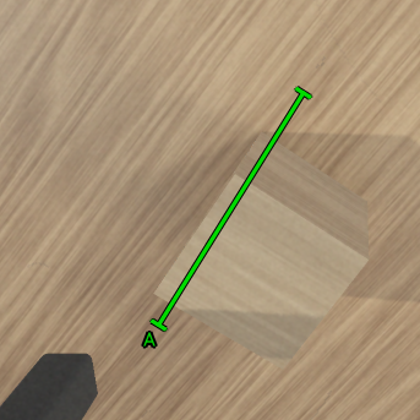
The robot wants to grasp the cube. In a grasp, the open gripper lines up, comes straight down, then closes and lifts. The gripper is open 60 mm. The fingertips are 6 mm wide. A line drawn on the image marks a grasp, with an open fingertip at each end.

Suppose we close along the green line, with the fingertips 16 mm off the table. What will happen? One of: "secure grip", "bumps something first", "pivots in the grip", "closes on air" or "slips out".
secure grip
